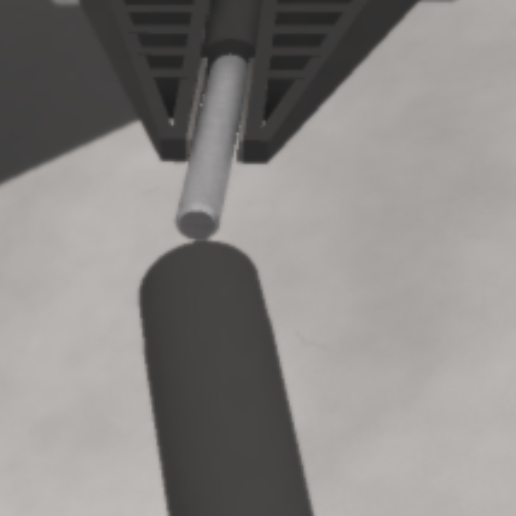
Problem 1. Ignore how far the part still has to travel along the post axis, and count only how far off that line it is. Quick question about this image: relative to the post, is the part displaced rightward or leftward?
It's displaced rightward.

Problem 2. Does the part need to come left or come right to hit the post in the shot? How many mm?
Left, 2.2 mm

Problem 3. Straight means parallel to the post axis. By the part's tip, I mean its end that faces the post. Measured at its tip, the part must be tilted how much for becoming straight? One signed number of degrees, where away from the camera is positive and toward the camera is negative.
-7.1°

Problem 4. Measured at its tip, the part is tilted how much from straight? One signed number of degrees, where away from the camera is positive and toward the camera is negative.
+7.1°

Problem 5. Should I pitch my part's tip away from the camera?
No.

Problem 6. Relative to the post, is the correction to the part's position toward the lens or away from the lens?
Toward the lens

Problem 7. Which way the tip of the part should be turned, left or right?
It should be turned to the right.

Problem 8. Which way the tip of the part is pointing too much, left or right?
It points too much to the left.
